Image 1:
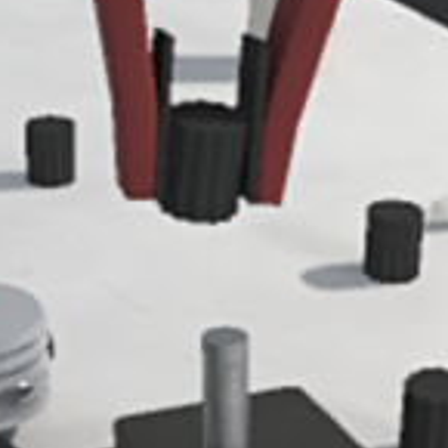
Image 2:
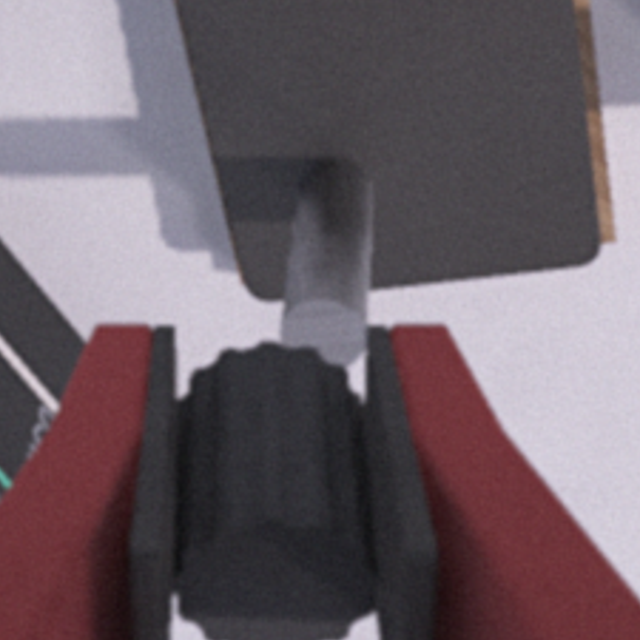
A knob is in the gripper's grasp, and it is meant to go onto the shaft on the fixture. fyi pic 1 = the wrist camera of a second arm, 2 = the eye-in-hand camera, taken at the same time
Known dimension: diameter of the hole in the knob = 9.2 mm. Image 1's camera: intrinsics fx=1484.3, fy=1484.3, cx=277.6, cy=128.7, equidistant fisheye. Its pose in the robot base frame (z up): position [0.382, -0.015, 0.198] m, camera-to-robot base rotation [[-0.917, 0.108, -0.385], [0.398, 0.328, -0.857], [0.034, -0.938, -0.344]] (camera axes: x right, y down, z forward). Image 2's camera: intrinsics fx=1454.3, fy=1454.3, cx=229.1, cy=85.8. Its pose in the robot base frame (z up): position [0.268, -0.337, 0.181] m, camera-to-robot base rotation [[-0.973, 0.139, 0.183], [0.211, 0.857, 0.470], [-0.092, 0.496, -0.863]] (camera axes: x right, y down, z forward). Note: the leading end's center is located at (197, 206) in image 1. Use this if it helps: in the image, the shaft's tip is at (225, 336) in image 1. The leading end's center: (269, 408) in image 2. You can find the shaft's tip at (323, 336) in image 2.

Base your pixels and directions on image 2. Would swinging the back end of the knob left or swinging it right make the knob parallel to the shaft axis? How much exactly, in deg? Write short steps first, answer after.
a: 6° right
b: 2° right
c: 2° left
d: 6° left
Leading end at (269, 408)
10 mm back along its center line: (272, 500)
If it were straight, that would be at (259, 488)
The difference has a component of 14.6 px right
At about 12.71 px/mm, that's 14.6 / 12.71 = 1.1 mm
Its back end leans asin(1.1 / 10) = 6° that way, so its leading end points left
=> d

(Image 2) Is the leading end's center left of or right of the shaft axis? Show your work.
Leading end at (269, 408), shaft at (323, 336)
Gap along the axis ≈ 23.1 mm
Pushed straight on, it lands at (289, 262)
Its miss has a component of 41.8 px left
Scale that way ≈ 10.0 px/mm
Offset = 41.8 / 10.0 = 4.2 mm
=> left

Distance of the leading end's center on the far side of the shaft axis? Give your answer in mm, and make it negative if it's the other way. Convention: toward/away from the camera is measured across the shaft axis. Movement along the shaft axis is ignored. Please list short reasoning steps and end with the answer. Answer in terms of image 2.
Image 2: leading end at (269, 408), shaft at (323, 336)
Image 1: leading end at (197, 206), shaft at (225, 336)
Let g be the gap along the axis, d the offset away from image 2's camera, and s the offset to the right in image 2
s ≈ -4.2 mm
In image 2 it looks 6.4 mm out along the axis: 0.58 g + 0.82 d + 0.02 s = 6.4
In image 1 it looks 24.3 mm out along the axis: 0.91 g - 0.4 d + 0.04 s = 24.3
Solving: g = 23.2 mm, d = -8.5 mm
=> -8.5

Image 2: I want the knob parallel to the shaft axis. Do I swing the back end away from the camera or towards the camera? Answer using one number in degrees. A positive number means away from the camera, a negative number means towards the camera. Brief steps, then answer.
If it were straight, the knob would be seen about 38° from end-on
It's seen about 45° from end-on
Its back end leans 45 - 38 = 7° away from the camera, so its leading end points towards the camera
=> -7
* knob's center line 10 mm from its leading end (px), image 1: (203, 158)
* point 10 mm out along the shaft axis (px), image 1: (224, 286)
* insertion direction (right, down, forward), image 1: [0.00, 0.96, 0.28]
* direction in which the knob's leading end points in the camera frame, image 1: [-0.13, 0.92, 0.37]
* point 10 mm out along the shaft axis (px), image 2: (317, 397)
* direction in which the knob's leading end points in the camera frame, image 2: [0.00, -0.54, 0.84]
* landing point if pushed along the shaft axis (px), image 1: (198, 319)

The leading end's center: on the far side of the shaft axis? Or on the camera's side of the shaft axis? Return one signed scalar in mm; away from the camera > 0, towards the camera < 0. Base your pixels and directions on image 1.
8.0
